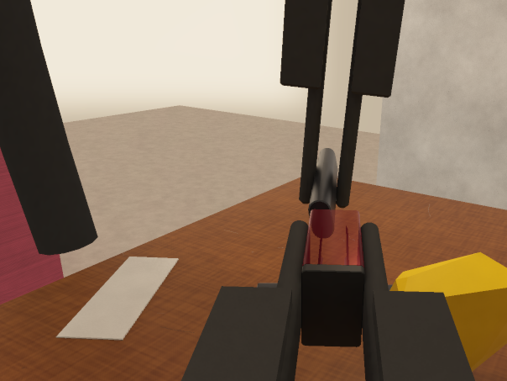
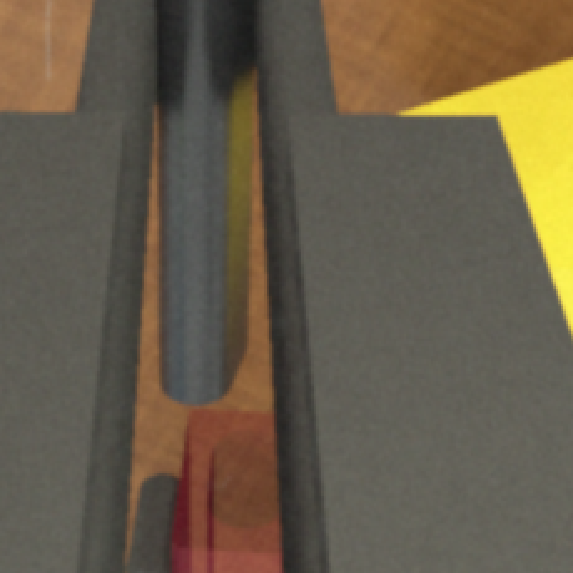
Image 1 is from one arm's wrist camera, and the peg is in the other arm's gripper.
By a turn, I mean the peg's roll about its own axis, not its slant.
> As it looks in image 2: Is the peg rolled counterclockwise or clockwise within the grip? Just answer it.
clockwise

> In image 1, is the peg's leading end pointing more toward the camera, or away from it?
toward

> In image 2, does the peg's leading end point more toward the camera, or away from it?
away

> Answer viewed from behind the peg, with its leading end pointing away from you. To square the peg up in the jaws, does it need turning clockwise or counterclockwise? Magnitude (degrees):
counterclockwise, 16.2 deg

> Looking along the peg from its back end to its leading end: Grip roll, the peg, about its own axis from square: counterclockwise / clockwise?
clockwise
